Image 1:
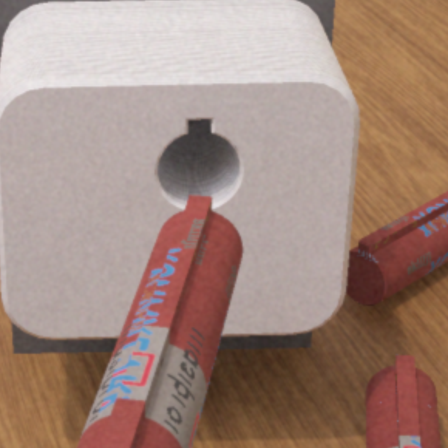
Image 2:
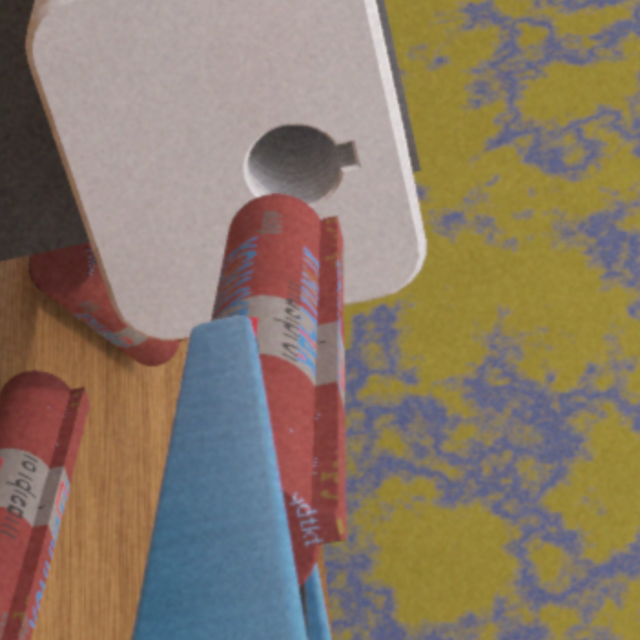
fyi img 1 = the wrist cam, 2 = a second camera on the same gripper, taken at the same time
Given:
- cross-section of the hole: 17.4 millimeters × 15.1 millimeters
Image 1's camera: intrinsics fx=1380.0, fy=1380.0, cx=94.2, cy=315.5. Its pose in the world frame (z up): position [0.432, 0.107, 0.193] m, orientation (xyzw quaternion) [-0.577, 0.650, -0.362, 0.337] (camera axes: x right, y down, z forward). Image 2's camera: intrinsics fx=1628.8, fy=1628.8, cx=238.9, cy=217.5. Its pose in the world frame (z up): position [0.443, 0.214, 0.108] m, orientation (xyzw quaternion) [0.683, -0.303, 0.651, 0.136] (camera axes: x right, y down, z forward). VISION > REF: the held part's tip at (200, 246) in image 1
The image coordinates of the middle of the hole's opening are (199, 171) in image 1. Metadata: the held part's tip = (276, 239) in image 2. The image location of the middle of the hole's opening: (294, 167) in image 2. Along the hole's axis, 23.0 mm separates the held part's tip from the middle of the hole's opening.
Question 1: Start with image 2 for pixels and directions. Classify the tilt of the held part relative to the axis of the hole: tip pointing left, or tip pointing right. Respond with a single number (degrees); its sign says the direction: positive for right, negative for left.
+3

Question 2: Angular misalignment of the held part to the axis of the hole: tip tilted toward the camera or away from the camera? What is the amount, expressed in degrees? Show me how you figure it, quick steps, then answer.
Tip at (276, 239)
30 mm back along its center line: (268, 314)
If it were straight, that would be at (282, 358)
The difference has a component of 40.8 px toward the camera
At about 6.27 px/mm, that's 40.8 / 6.27 = 6.5 mm
Its tail end leans asin(6.5 / 30) = 13° that way, so its tip points away from the camera
So: Away, 13°

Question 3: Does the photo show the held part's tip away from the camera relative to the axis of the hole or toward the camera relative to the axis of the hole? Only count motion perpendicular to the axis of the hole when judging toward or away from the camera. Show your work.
Image 2: tip at (276, 239), hole at (294, 167)
Image 1: tip at (200, 246), hole at (199, 171)
Let g be the gap along the axis, d the offset away from image 2's camera, and s the offset to the right in image 2
s ≈ -3.3 mm
In image 2 it looks 10.4 mm out along the axis: 0.49 g + 0.87 d + 0.01 s = 10.4
In image 1 it looks -1.9 mm across the axis (right is positive): 0.94 d + 0.34 s = -1.9
Solving: g = 22.8 mm, d = -0.8 mm
So: Toward

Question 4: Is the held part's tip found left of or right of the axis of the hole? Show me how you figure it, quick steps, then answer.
Tip at (276, 239), hole at (294, 167)
Gap along the axis ≈ 23.0 mm
Pushed straight in, it lands at (272, 164)
Its miss has a component of 20.9 px left
Scale that way ≈ 6.25 px/mm
Offset = 20.9 / 6.25 = 3.3 mm
So: Left
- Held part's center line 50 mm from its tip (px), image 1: (145, 416)
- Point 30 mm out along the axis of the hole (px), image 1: (212, 248)
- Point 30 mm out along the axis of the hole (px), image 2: (301, 268)
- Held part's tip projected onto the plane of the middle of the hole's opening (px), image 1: (191, 187)
